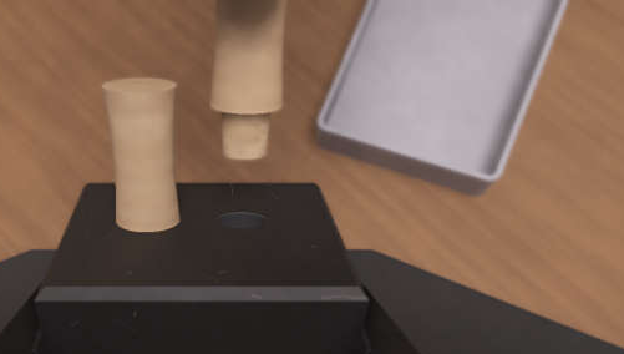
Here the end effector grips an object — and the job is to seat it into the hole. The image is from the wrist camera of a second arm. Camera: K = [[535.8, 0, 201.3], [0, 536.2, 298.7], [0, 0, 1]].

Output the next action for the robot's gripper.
It's lined up and straight, so slide it straight in.
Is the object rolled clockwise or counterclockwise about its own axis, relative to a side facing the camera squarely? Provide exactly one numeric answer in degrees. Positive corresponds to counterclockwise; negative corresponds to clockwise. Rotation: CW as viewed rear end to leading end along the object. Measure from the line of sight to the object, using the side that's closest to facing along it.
5
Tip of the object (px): (243, 154)
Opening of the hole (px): (241, 220)
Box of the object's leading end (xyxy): [220, 148, 267, 160]
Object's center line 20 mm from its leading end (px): (250, 11)
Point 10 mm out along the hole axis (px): (244, 163)
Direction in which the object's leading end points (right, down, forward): [0.00, 0.81, 0.58]
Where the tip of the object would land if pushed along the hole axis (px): (240, 220)
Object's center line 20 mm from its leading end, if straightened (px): (250, 11)
